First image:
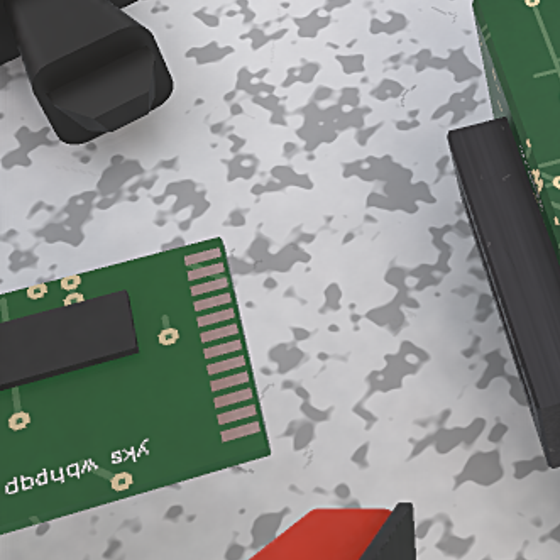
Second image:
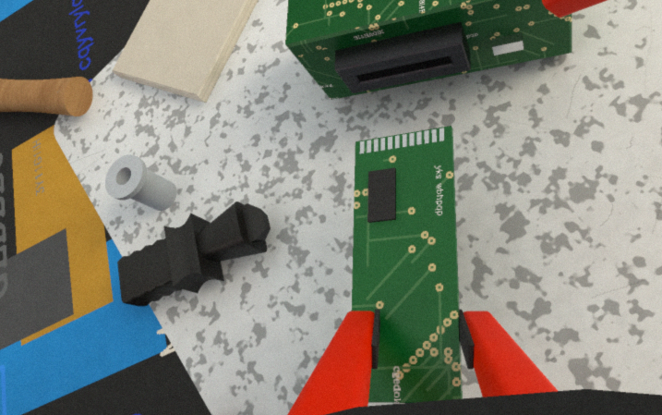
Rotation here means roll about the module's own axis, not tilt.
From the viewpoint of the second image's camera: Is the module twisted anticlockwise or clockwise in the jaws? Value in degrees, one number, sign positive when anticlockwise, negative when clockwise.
19

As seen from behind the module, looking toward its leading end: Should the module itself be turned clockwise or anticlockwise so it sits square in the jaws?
clockwise
